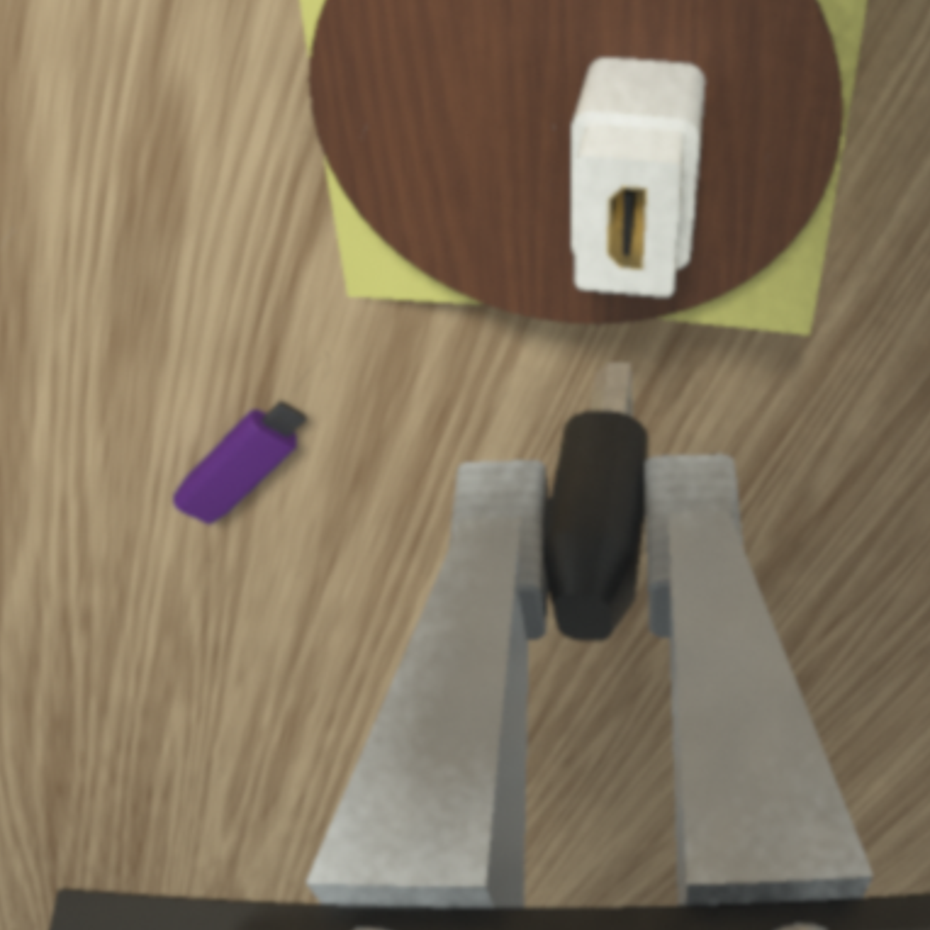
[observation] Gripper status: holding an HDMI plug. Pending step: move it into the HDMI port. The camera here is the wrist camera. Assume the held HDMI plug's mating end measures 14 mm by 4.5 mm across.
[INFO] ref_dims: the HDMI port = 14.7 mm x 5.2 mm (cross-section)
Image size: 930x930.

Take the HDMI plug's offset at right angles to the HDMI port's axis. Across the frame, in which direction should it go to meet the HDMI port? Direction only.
left
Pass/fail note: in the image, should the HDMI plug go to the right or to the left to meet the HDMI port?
To the left
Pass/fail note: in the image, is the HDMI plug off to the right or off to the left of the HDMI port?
Off to the right
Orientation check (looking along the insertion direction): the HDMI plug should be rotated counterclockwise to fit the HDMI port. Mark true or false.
False
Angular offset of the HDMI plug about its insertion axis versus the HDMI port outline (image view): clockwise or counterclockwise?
counterclockwise
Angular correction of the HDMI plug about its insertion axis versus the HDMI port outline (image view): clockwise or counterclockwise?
clockwise
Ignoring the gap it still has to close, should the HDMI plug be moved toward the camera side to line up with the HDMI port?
Yes
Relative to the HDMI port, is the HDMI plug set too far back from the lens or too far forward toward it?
Too far back from the lens, 2.6 mm.
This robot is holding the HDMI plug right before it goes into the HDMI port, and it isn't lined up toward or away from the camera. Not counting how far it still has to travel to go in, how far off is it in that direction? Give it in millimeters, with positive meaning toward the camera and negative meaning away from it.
-2.6 mm
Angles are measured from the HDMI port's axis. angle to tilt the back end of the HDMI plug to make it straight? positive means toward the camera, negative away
+4°
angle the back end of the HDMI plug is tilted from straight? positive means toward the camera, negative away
-4°
